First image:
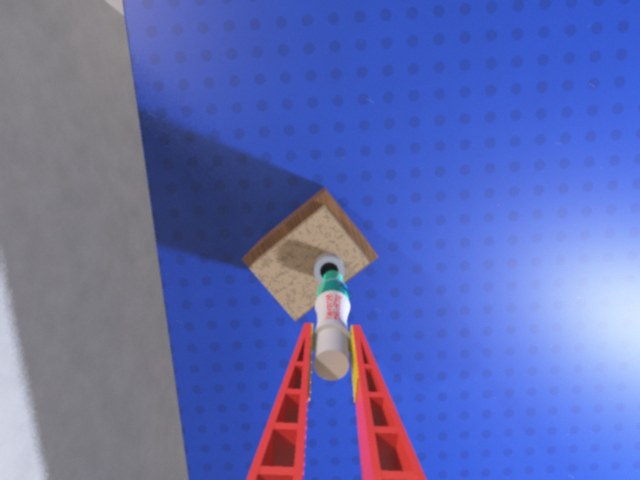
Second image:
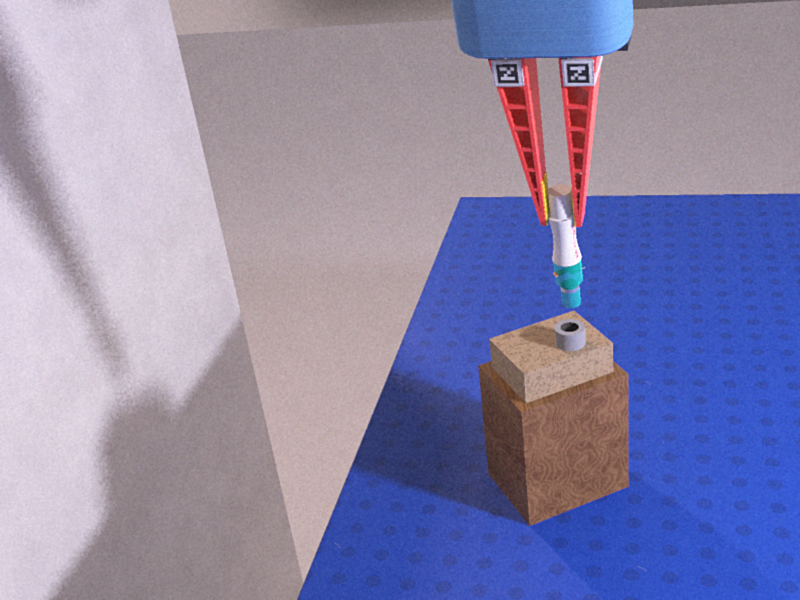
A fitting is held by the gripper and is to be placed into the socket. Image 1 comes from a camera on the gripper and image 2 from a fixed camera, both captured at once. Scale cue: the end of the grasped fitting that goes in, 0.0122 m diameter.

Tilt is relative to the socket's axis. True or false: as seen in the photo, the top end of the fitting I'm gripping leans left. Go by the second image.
True

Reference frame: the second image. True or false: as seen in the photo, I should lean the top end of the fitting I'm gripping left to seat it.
False

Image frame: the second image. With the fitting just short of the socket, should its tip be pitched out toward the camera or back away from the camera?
Out toward the camera

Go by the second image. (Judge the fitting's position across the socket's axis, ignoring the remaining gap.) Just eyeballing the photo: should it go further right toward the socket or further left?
It should go further left.
